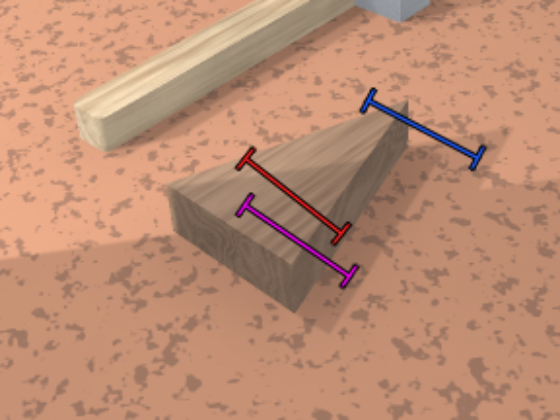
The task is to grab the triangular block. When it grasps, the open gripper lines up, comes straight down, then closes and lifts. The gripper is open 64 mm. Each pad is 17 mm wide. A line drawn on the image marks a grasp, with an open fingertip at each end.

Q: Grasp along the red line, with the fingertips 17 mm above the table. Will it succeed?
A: Yes
